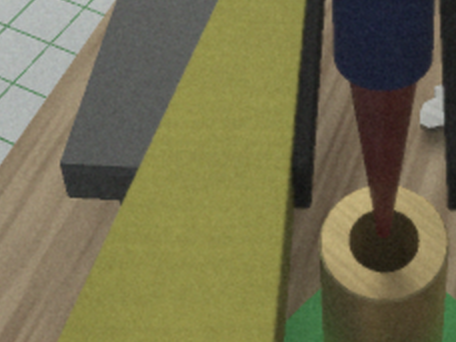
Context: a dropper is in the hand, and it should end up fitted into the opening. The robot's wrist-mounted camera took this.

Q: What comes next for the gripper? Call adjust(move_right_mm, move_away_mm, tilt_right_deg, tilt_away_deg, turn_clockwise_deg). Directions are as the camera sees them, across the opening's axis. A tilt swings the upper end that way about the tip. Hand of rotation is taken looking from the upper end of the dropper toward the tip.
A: adjust(0.1, -1.2, 1, -5, 0)

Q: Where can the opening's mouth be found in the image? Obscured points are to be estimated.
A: (384, 239)

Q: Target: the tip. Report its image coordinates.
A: (383, 232)

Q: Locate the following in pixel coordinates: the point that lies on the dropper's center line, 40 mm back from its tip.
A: (383, 46)

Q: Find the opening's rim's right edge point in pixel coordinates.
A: (419, 240)

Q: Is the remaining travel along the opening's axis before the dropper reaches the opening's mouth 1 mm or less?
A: yes

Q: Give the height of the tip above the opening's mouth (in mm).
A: 0.2 mm

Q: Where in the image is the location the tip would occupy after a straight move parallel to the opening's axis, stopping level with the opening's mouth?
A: (383, 232)

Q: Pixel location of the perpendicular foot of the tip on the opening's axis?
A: (384, 238)
